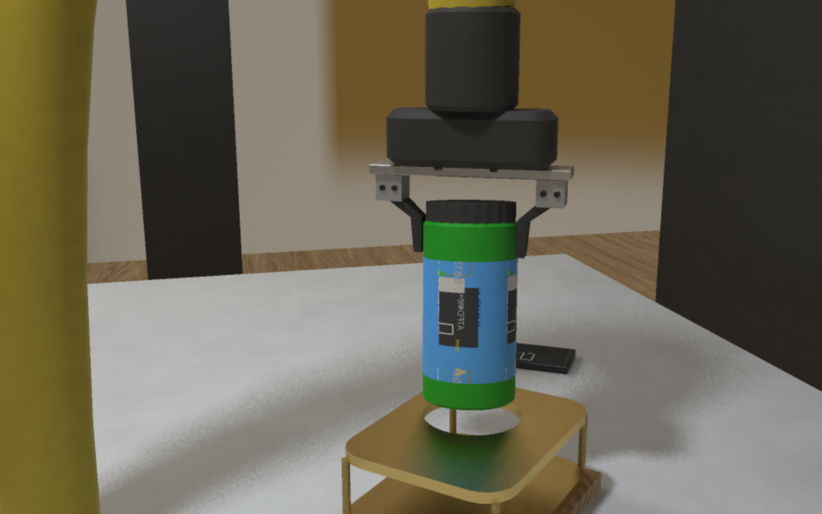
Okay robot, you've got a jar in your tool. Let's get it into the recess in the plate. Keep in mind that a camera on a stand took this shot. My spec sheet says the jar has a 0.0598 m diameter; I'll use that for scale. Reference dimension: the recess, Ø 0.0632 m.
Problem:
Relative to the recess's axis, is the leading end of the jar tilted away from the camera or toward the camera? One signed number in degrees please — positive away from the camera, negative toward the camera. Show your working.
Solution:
If it were straight, the jar would be seen about 67° from end-on
It's seen about 74° from end-on
Its top leans 74 - 67 = 7° away from the camera, so its leading end points toward the camera
Answer: -7
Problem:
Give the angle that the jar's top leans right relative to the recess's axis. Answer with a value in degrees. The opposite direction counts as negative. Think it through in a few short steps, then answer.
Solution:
Leading end at (468, 397)
50 mm back along its center line: (469, 321)
If it were straight, that would be at (469, 324)
The difference has a component of 0.1 px left
At about 1.58 px/mm, that's 0.1 / 1.58 = 0.1 mm
Its top leans asin(0.1 / 50) = 0° that way
Answer: 0
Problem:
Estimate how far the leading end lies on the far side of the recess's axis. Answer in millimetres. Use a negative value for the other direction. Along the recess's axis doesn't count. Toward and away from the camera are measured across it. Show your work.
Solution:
Leading end at (468, 397), recess at (472, 413)
Gap along the axis ≈ 8.1 mm
Pushed straight in, it lands at (468, 409)
Its miss has a component of 3.9 px away from the camera
Scale that way ≈ 0.64 px/mm
Offset = 3.9 / 0.64 = 6.1 mm
Answer: 6.1
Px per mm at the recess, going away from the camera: 0.6
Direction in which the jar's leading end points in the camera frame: [0.00, 0.99, 0.11]
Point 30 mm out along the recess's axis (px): (472, 369)
